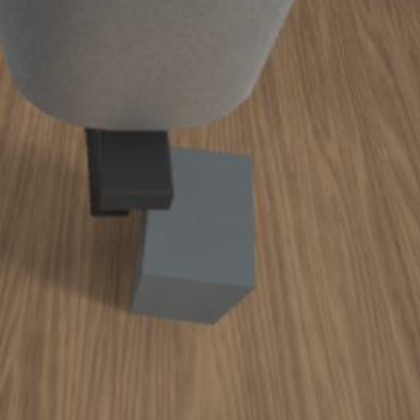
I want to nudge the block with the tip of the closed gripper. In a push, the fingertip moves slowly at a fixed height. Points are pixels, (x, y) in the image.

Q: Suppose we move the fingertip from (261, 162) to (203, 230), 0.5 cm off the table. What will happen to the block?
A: It slides along with almost no turn.
